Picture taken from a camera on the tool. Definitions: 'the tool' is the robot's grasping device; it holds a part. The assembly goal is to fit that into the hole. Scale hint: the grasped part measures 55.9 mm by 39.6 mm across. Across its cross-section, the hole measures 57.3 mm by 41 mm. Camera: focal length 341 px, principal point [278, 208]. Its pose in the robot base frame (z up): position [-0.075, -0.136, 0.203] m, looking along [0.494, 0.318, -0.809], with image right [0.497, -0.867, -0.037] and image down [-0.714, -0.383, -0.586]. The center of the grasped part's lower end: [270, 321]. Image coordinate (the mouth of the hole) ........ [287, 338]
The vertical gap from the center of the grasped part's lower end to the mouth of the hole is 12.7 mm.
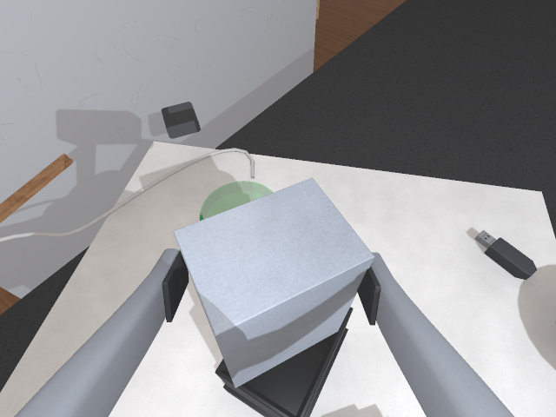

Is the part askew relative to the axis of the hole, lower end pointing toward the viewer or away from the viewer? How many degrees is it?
Toward, 1°
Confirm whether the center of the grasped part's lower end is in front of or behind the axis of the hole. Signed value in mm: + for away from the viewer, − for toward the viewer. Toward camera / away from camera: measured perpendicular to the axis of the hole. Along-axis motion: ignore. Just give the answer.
6
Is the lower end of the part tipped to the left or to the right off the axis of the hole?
Left
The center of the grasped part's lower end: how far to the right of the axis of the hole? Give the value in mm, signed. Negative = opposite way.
-8
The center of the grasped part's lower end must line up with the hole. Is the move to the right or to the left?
Right
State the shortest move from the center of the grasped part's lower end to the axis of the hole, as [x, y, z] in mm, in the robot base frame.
[-0.1, -9.5, 0.0]
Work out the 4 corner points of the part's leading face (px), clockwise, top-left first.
[204, 312], [298, 268], [338, 331], [235, 388]
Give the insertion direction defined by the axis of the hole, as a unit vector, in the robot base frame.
[0.00, 0.00, -1.00]
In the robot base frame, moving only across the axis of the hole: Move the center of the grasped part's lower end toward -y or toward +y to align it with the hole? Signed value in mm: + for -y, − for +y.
10
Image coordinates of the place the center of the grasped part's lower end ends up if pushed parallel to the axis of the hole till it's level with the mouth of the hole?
[271, 329]
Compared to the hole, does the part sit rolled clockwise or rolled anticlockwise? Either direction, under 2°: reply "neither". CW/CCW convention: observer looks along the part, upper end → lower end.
Clockwise
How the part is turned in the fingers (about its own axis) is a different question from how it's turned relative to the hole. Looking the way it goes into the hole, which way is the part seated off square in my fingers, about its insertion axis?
Counterclockwise
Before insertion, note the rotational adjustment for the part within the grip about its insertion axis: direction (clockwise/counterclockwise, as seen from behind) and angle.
Clockwise, 28°
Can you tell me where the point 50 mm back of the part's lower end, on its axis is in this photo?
[271, 277]
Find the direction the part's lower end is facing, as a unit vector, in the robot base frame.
[-0.06, 0.04, -1.00]
